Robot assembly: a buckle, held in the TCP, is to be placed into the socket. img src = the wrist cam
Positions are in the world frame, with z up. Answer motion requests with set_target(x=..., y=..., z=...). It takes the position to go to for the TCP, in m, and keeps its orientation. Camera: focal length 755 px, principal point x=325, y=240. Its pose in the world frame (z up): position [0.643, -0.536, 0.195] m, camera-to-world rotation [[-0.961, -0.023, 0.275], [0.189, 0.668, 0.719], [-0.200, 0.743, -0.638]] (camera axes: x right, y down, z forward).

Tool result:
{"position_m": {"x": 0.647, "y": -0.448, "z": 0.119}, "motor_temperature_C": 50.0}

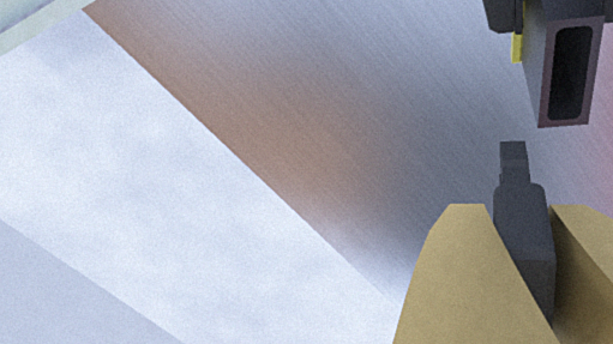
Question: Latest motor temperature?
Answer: 50.0 C
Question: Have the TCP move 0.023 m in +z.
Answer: set_target(x=0.647, y=-0.448, z=0.142)
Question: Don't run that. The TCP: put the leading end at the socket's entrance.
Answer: set_target(x=0.638, y=-0.464, z=0.111)
